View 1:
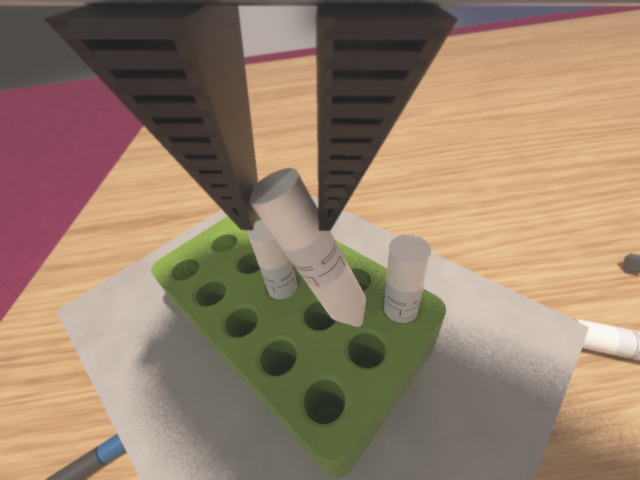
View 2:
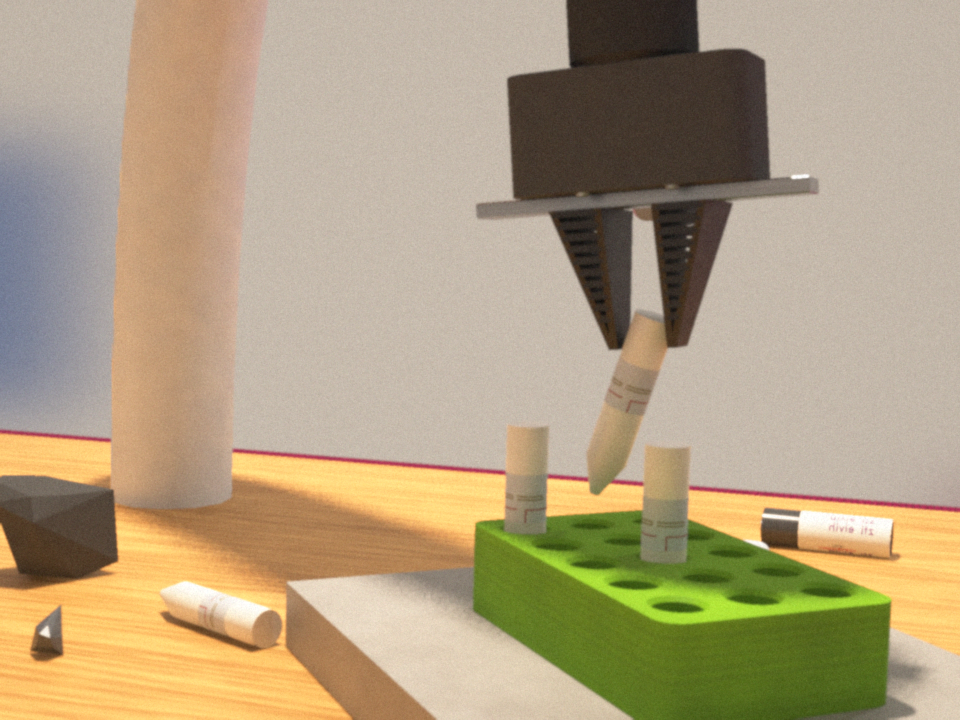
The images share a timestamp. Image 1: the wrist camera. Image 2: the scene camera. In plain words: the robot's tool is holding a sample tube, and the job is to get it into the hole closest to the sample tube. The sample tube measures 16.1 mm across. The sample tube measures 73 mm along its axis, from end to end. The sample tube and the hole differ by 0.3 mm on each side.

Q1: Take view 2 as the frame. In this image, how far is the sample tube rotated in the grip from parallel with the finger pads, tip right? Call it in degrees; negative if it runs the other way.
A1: -24

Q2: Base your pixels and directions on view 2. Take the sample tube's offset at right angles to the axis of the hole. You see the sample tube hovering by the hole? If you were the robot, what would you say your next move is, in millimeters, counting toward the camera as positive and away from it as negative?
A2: -5.6 mm

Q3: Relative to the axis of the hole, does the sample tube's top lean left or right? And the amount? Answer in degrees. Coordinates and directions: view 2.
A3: 16 deg right

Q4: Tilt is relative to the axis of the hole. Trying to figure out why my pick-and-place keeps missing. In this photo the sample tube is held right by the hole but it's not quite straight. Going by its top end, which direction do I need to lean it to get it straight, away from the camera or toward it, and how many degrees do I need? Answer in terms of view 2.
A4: Away from the camera, 8°
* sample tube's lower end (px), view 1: [358, 322]
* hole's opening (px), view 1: [366, 348]
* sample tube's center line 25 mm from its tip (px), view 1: [336, 287]
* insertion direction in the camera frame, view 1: [0.10, 0.72, 0.69]
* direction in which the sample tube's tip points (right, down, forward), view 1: [0.40, 0.69, 0.61]
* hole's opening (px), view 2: [589, 523]
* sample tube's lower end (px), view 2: [594, 493]
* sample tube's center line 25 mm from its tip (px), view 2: [614, 434]
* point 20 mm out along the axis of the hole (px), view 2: [591, 473]
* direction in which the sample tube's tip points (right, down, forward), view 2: [-0.29, 0.92, 0.25]
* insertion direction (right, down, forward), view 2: [-0.03, 0.99, 0.10]
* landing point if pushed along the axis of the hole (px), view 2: [593, 527]
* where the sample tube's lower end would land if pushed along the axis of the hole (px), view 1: [358, 338]

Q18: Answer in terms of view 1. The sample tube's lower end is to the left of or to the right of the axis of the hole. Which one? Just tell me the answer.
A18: left

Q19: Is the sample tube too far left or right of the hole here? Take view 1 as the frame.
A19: left

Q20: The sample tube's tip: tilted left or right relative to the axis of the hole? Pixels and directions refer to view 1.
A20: right

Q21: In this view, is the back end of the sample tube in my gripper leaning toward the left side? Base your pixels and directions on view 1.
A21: Yes
